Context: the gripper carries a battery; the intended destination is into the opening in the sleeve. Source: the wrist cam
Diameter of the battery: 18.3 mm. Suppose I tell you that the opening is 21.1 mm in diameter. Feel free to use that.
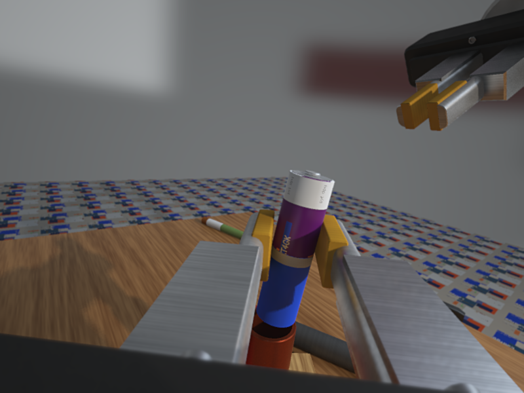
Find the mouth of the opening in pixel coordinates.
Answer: (270, 321)
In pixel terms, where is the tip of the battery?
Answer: (275, 313)
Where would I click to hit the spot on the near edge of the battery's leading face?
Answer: (273, 327)
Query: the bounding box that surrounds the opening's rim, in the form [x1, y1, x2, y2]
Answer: [248, 307, 292, 338]
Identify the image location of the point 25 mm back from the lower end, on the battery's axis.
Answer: (288, 264)
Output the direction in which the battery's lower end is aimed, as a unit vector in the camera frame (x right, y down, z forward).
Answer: [-0.21, 0.95, 0.22]
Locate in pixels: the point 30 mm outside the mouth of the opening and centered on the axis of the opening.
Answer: (278, 265)
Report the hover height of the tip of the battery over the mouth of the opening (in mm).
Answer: 8.4
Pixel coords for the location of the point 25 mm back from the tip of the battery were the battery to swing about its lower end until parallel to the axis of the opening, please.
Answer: (283, 264)
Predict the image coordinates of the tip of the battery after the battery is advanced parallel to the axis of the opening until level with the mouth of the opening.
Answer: (273, 329)
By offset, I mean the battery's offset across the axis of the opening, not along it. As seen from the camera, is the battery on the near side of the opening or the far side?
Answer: near
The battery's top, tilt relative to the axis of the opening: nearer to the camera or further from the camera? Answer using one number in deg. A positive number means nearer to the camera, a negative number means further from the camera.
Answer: -2
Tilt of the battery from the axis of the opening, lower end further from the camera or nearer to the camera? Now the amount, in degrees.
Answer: 2° nearer
